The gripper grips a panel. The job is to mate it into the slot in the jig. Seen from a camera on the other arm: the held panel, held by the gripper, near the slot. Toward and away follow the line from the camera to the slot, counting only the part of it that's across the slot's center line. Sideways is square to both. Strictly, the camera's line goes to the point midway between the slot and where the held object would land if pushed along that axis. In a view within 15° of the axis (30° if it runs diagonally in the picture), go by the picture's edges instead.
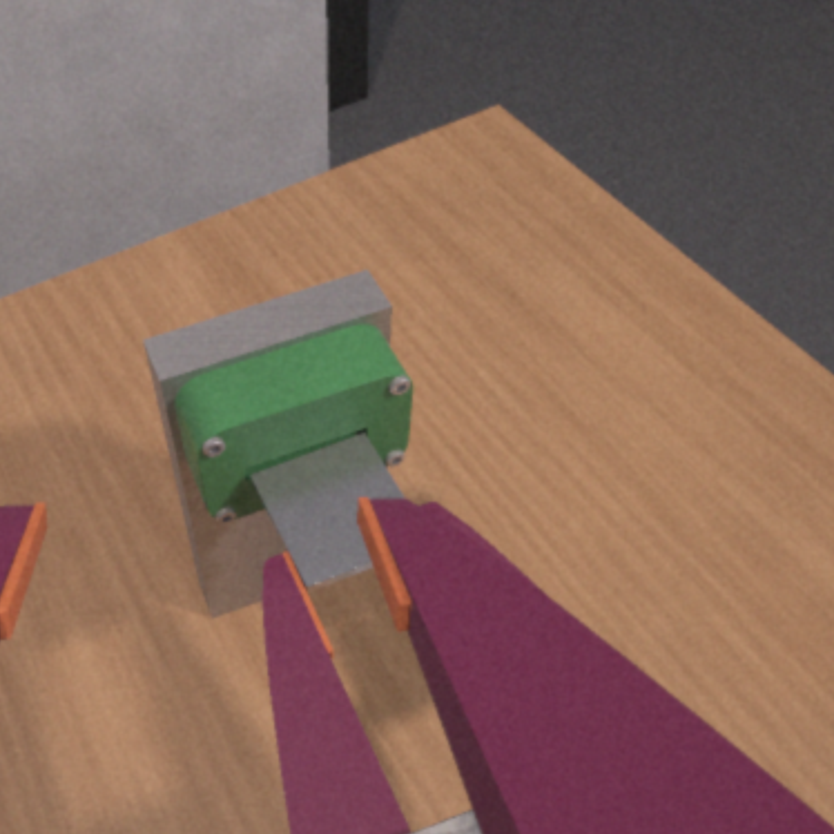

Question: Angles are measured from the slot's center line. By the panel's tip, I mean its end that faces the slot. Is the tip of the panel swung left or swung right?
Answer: It's swung left.

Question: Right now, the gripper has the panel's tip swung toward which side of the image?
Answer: Left

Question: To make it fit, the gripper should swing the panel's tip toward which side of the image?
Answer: Right
